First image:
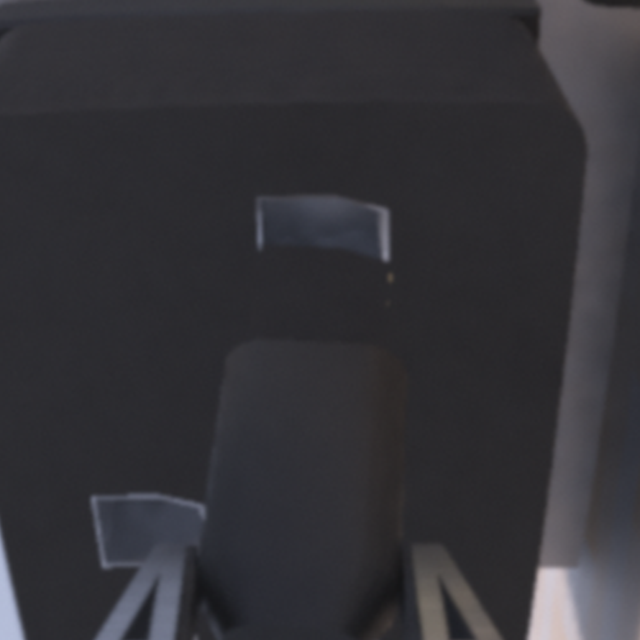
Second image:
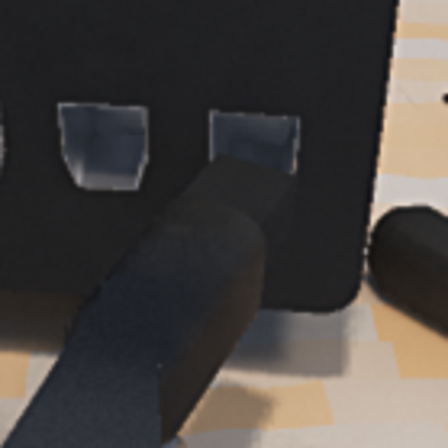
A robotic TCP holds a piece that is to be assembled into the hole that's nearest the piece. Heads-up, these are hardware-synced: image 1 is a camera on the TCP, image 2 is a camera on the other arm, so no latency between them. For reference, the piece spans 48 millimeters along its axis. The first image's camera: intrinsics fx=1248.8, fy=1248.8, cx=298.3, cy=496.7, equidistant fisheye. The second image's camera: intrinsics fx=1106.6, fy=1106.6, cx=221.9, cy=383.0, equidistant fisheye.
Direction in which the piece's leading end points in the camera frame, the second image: [0.40, -0.61, 0.68]
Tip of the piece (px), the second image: (254, 205)
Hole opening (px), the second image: (252, 157)
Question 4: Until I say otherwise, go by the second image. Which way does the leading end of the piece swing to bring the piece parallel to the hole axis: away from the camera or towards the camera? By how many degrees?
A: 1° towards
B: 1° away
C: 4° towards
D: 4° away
C
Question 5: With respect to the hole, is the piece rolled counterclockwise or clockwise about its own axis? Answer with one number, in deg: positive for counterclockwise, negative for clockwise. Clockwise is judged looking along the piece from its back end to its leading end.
-1
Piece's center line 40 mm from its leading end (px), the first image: (298, 576)
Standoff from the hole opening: 12.0 mm
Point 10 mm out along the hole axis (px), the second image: (247, 196)
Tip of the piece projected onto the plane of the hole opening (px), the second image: (259, 158)
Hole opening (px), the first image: (323, 244)
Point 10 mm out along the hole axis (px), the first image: (324, 282)
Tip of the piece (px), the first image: (325, 281)
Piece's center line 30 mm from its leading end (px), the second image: (166, 321)
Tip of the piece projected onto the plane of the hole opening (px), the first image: (323, 236)
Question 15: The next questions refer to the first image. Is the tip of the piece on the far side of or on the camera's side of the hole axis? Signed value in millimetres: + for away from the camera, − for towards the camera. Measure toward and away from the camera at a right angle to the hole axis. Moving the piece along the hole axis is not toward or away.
-1.1
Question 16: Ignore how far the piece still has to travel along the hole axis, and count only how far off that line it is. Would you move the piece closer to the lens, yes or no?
No
